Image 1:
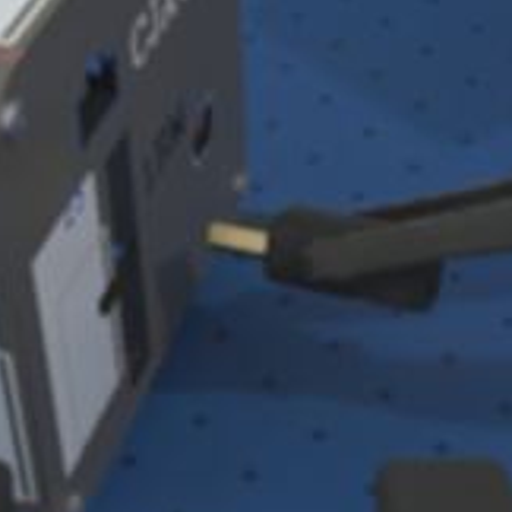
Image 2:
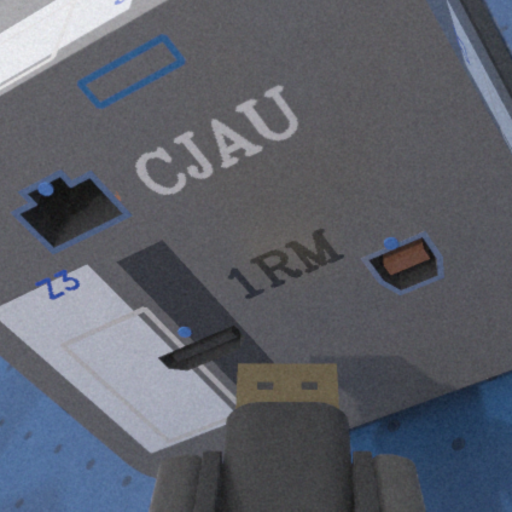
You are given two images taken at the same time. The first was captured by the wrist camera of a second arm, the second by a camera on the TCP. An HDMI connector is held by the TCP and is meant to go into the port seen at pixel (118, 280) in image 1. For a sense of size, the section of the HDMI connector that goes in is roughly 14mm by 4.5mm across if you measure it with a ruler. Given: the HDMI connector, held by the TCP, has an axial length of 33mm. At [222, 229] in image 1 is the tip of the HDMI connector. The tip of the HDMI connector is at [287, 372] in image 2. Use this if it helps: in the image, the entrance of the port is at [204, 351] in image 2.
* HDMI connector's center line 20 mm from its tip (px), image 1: [350, 256]
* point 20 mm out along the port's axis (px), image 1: [249, 309]
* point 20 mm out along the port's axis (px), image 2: [194, 459]
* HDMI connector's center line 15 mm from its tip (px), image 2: [287, 462]
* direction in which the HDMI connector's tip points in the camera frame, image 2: [0.00, -0.62, 0.79]
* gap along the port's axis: 11 mm
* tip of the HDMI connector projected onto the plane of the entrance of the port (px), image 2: [287, 318]
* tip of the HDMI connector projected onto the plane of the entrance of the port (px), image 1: [156, 215]

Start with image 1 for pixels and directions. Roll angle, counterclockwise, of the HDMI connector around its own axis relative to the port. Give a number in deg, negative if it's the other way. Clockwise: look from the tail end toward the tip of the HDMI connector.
-31

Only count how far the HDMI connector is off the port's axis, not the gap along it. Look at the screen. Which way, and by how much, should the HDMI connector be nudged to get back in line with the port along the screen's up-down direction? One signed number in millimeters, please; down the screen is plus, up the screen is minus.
+10 mm

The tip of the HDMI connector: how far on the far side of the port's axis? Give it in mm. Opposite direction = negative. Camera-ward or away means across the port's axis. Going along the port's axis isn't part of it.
+11

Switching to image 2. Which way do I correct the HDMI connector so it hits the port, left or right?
left
